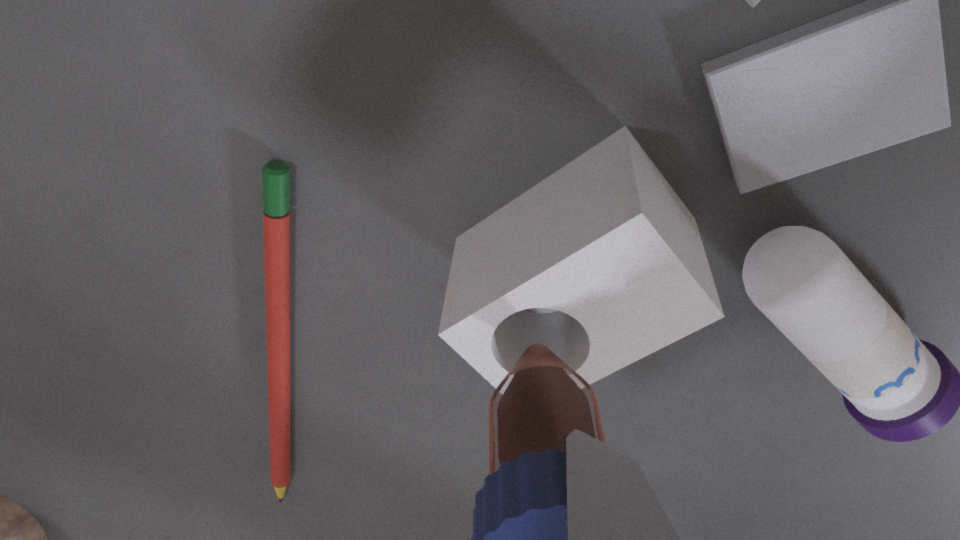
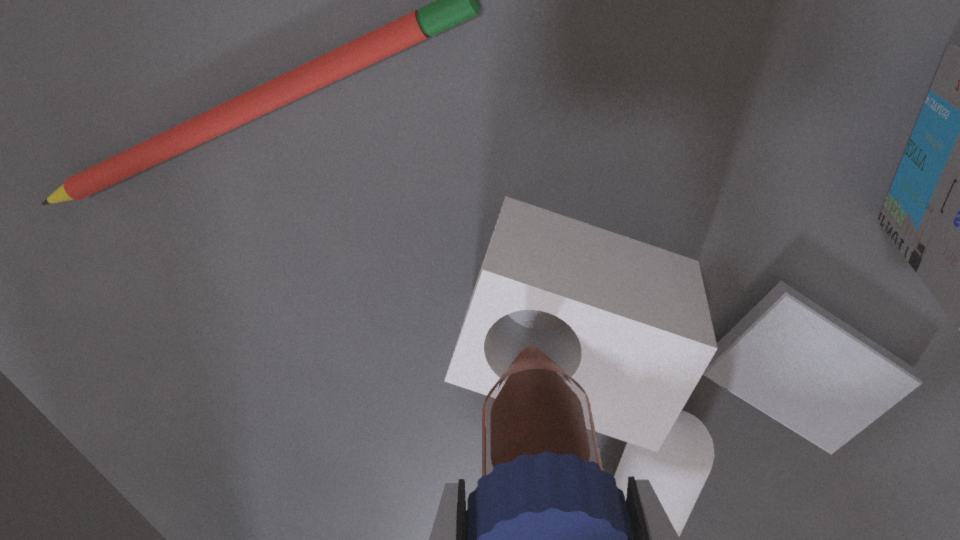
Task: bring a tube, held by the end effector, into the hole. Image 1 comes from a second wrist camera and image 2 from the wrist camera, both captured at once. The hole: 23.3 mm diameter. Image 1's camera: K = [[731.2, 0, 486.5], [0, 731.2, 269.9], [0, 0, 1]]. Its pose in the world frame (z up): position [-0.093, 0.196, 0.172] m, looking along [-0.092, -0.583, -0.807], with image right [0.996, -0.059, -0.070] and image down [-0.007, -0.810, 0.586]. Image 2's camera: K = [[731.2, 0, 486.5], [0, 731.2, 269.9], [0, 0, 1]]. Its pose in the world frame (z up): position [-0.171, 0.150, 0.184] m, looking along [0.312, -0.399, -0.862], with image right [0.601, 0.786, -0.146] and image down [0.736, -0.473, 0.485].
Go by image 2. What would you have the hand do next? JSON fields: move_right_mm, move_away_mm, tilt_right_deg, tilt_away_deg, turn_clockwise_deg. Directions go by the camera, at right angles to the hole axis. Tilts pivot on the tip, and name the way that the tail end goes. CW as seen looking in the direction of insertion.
{"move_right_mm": 0.1, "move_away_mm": 0.9, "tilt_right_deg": -8, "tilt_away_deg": 2, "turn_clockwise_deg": 0}

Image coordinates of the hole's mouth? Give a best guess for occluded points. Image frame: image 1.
x=540, y=346

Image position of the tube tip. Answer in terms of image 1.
x=537, y=353

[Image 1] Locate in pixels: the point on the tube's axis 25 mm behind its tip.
x=544, y=424

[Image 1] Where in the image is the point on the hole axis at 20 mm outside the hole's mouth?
x=539, y=408

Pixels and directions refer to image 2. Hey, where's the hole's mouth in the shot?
x=532, y=351

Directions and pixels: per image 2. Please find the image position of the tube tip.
x=531, y=356

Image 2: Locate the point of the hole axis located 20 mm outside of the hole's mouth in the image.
x=523, y=405

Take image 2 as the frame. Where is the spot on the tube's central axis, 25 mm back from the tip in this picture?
x=537, y=427

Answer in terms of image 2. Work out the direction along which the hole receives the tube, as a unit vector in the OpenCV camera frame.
[0.15, -0.48, 0.86]

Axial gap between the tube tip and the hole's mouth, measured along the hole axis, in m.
0.0032 m

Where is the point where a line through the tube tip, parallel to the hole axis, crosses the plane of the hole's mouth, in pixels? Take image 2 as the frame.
x=532, y=348

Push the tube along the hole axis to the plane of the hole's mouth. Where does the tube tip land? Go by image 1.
x=537, y=344

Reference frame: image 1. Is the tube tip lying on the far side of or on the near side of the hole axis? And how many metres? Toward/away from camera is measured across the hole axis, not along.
0.0005 m to the near side

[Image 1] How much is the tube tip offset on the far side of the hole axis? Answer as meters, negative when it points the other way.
-0.0005
